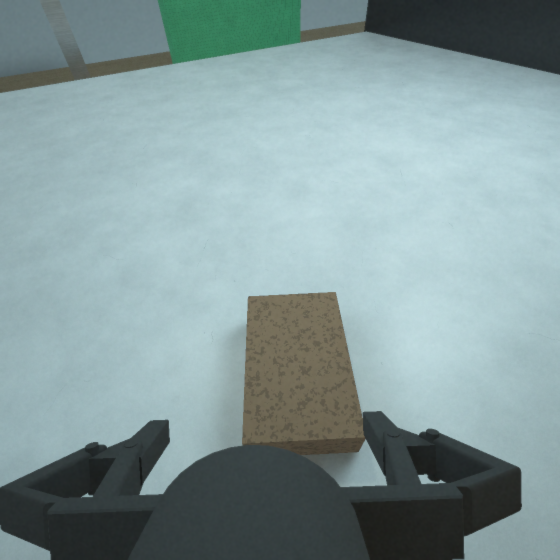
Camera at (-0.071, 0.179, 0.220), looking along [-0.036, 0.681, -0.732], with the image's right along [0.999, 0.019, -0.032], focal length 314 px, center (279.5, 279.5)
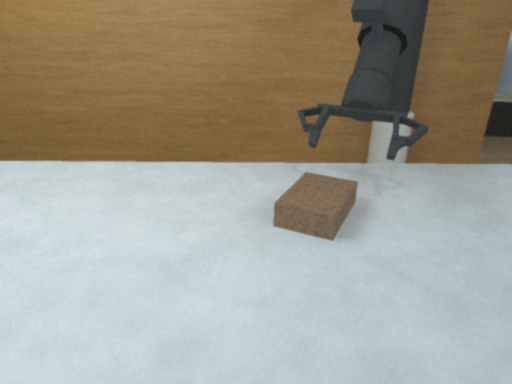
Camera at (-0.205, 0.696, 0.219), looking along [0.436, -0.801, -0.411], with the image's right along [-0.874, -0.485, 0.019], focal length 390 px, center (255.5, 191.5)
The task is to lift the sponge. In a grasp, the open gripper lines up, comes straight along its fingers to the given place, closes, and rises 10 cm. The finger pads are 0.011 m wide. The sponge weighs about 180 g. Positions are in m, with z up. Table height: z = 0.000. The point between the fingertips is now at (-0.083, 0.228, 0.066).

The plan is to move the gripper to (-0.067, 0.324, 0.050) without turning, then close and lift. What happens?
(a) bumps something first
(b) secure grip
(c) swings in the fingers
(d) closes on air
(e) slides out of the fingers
d

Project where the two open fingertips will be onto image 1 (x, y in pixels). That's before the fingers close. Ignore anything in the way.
(233, 296) and (360, 290)

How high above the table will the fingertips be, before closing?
0.050 m

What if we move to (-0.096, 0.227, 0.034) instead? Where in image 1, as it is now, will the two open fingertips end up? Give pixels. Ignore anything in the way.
(162, 453) and (328, 446)

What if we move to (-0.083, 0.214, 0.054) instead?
(169, 472) and (363, 464)

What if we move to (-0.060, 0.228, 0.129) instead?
(185, 367) and (470, 355)
